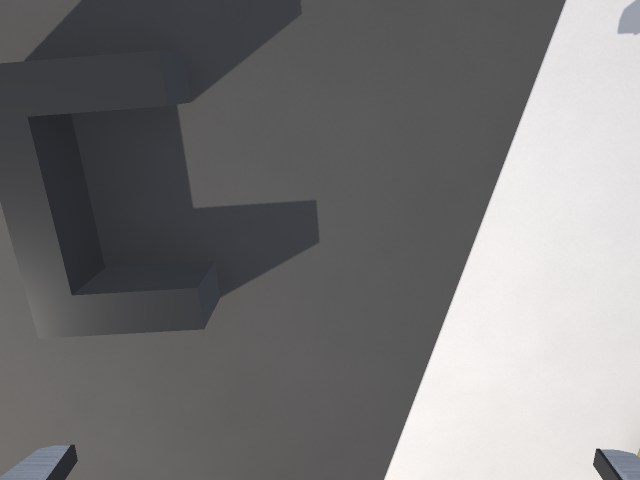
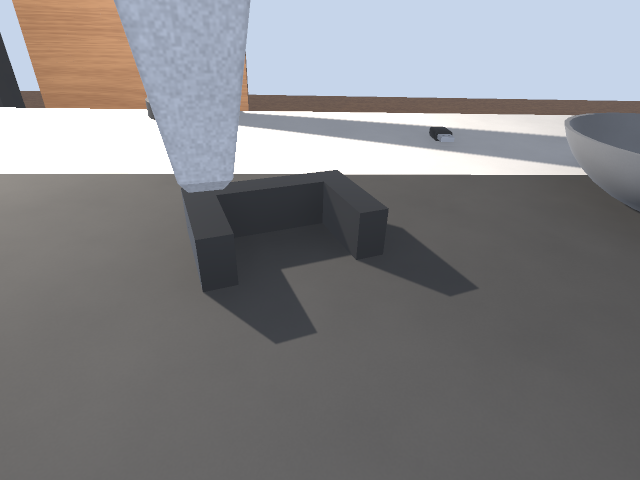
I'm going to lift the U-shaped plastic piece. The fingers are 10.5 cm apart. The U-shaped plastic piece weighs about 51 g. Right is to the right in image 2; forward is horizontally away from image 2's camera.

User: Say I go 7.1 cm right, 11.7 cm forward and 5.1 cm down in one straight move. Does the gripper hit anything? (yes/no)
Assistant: no
